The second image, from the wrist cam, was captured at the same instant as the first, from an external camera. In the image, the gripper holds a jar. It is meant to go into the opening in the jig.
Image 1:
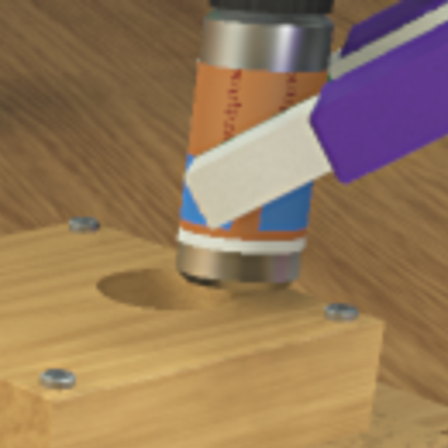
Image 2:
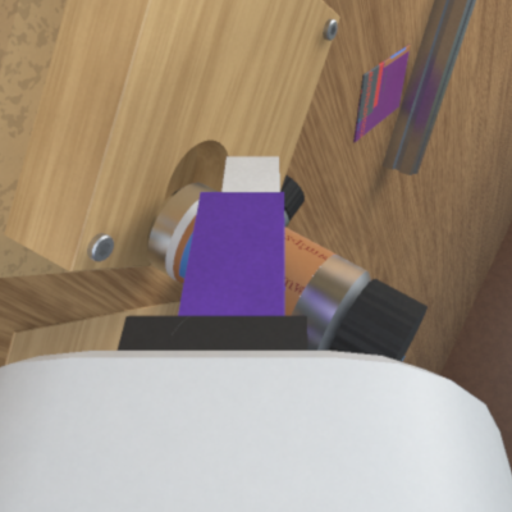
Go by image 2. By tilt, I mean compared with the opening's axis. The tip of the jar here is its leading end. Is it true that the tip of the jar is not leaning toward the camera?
No
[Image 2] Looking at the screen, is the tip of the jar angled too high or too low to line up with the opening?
Too high
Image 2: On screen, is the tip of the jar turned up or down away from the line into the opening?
up
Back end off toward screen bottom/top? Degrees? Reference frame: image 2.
Toward screen bottom, 4°
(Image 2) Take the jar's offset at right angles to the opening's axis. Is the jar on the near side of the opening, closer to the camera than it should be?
Yes
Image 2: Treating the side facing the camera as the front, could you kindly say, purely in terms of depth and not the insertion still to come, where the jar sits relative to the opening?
In front of it
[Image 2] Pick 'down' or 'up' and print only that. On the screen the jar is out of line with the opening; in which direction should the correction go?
up
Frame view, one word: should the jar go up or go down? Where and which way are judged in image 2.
up
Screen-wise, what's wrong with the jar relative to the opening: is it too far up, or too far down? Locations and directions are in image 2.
It's too far down on the screen.
